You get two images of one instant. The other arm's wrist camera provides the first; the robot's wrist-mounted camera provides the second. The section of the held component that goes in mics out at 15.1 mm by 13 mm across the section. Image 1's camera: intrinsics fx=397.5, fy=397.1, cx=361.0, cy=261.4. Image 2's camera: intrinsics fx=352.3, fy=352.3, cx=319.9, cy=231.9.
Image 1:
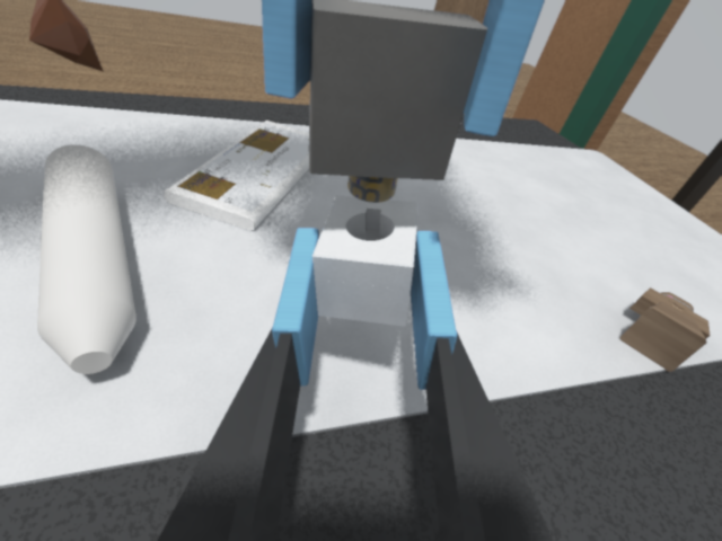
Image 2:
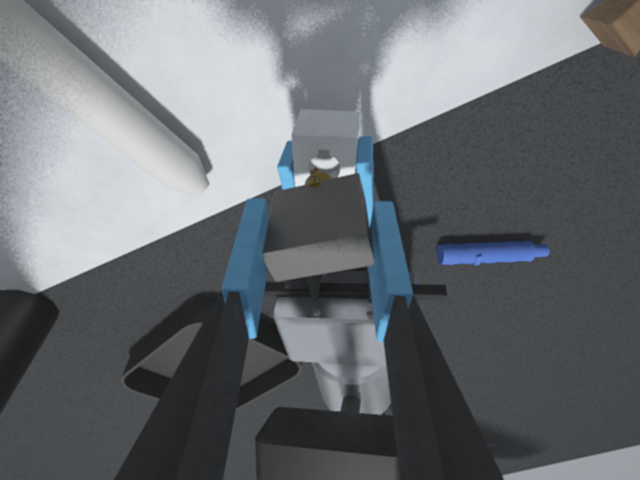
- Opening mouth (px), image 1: (370, 226)
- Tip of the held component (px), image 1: (371, 189)
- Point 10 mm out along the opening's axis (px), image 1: (371, 196)
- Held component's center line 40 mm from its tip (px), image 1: (397, 20)
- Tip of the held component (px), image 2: (320, 185)
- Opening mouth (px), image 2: (324, 168)
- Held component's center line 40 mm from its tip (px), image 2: (318, 256)
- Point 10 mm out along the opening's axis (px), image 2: (321, 181)
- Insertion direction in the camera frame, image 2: [0.13, -0.67, 0.73]
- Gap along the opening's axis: 12.1 mm
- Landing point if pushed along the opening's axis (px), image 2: (324, 168)
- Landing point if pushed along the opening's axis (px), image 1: (370, 226)
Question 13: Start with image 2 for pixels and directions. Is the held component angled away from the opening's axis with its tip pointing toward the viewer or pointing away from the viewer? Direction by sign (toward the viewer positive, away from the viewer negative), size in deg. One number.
-1
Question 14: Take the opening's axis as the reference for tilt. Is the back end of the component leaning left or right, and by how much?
Right, 6°
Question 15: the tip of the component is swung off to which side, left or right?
left
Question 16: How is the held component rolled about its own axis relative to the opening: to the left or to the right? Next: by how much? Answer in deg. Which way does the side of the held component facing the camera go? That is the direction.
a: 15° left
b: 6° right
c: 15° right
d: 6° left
a
